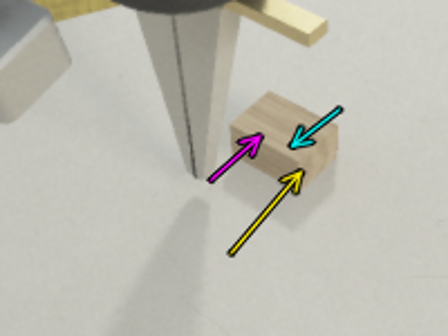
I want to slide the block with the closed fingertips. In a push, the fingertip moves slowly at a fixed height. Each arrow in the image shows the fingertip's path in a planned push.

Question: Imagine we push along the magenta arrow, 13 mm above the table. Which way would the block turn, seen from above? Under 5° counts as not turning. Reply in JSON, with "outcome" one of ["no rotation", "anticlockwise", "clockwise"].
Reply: {"outcome": "clockwise"}
